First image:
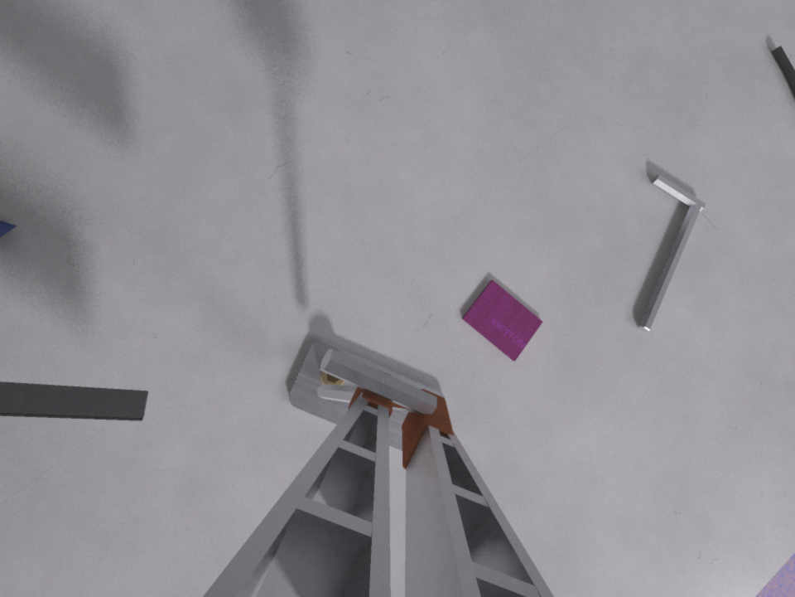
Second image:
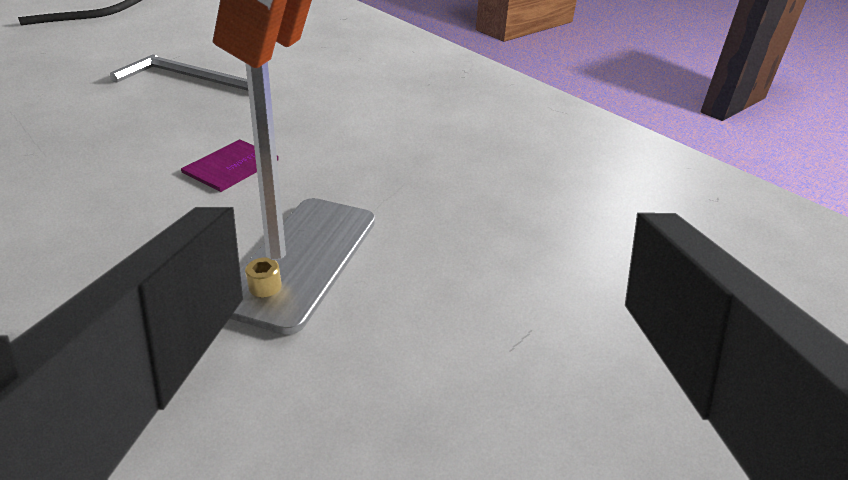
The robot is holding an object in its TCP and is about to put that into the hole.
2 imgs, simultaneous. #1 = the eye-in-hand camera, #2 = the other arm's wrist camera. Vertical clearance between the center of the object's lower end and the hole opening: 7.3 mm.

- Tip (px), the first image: (323, 391)
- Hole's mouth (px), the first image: (333, 376)
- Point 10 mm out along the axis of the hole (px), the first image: (333, 376)
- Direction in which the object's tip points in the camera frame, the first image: [-0.46, 0.15, 0.87]
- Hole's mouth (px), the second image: (261, 267)
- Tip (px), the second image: (276, 256)
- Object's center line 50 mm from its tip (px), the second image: (258, 84)
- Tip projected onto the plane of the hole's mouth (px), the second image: (279, 275)
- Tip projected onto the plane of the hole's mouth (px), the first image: (323, 390)
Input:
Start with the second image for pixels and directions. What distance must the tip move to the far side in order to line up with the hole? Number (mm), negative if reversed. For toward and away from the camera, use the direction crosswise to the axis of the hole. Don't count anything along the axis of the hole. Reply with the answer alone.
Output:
5.1
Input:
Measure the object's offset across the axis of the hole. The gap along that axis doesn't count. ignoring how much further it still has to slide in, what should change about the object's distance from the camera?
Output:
make it farther
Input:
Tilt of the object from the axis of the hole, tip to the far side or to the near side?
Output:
Near side
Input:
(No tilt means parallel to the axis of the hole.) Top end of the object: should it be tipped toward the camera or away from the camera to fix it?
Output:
toward
